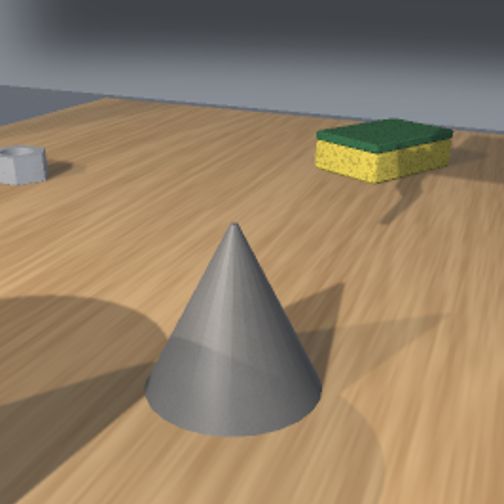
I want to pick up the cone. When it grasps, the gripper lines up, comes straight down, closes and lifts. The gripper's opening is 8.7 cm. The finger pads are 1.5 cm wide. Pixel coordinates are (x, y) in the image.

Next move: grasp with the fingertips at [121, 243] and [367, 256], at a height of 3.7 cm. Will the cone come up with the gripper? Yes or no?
No
